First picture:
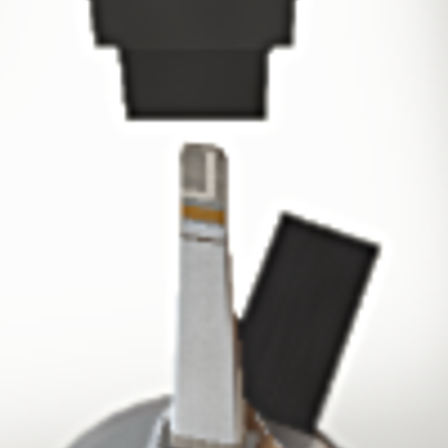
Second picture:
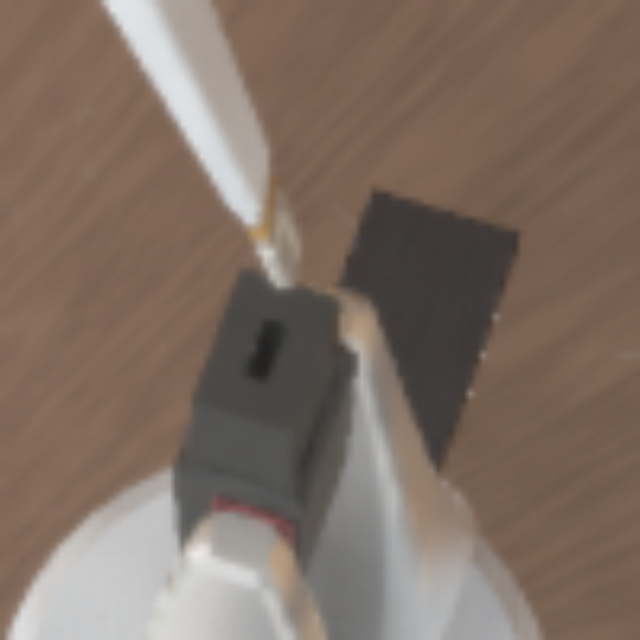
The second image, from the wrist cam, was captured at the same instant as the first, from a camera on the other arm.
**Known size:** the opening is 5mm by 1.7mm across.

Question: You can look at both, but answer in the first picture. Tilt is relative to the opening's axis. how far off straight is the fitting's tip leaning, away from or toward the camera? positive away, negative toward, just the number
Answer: +15°
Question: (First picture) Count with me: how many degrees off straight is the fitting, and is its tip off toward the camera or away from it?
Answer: 15 degrees, away from the camera.
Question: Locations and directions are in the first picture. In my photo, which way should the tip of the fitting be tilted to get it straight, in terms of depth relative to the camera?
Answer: Toward the camera
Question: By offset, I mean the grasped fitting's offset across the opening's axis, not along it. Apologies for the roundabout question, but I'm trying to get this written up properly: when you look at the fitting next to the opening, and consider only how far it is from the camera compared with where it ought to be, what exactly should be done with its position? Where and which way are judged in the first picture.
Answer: Move it closer to the camera
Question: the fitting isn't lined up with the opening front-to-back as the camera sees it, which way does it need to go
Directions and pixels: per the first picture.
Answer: forward, toward the camera
